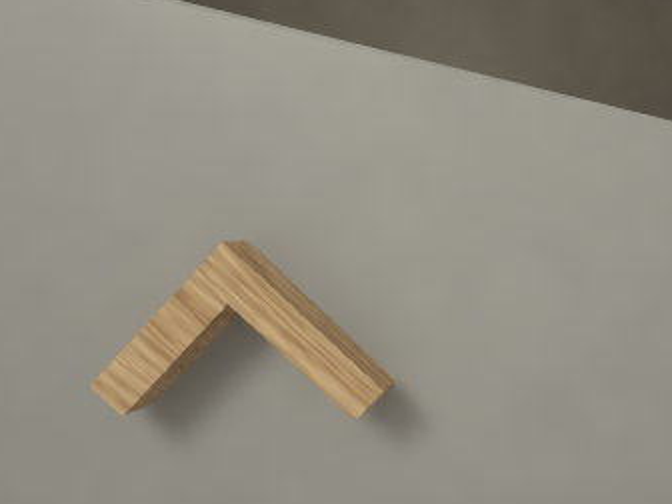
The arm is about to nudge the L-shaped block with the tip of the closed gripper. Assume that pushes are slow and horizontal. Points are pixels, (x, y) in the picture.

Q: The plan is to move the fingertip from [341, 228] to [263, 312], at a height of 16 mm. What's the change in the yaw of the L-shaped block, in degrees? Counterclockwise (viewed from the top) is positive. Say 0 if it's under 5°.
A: 0
